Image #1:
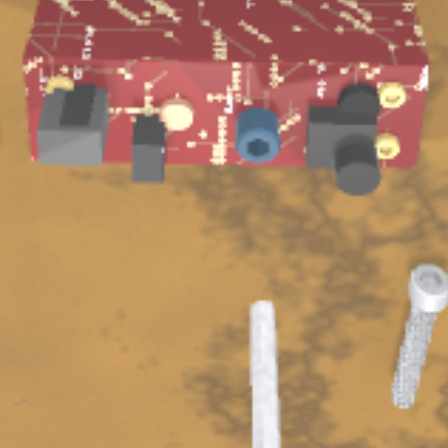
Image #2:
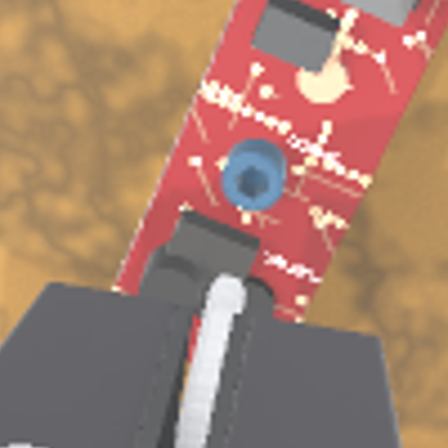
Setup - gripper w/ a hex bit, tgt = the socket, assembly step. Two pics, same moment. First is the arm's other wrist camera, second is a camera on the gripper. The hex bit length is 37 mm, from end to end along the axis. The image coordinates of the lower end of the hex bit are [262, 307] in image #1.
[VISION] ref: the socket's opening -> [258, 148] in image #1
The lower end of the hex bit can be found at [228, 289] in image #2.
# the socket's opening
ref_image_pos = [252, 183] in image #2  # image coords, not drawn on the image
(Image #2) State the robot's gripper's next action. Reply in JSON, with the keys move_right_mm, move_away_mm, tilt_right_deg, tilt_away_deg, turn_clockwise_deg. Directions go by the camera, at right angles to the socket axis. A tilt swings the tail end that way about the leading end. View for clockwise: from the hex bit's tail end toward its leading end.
{"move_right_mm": 0.0, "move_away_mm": 0.0, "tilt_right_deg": 0, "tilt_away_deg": 0, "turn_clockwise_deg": 15}
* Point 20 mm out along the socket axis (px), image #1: [261, 262]
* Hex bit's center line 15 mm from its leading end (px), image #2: [211, 366]
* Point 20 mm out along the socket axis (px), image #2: [235, 259]
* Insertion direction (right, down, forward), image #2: [0.05, -0.41, 0.91]
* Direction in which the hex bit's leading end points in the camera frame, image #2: [0.04, -0.42, 0.91]
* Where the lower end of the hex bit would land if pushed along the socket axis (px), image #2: [252, 183]
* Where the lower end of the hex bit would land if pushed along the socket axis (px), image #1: [258, 148]
